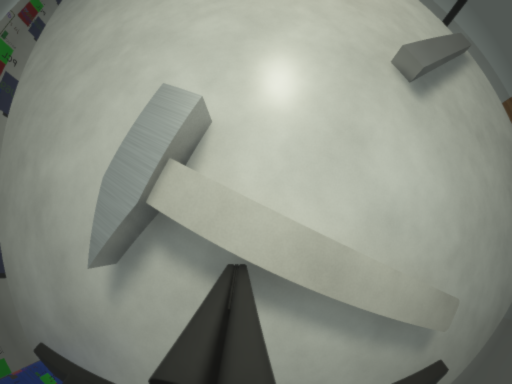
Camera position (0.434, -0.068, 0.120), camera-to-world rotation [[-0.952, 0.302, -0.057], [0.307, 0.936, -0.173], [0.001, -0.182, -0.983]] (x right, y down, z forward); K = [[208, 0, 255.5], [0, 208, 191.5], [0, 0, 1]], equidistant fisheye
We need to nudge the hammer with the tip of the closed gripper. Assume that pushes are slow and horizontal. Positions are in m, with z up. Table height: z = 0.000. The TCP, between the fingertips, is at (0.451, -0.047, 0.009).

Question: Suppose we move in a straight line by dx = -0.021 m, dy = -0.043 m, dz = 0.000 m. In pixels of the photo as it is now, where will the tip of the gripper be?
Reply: (249, 189)

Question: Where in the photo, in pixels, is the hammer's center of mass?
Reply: (165, 177)

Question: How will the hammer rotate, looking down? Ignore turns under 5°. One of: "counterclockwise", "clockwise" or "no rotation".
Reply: counterclockwise

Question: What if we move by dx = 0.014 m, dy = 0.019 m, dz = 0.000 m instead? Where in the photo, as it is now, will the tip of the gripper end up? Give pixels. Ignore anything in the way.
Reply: (225, 313)

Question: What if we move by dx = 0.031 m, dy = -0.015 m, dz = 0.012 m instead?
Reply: (168, 267)

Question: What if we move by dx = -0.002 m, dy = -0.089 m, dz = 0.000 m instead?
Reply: (198, 129)
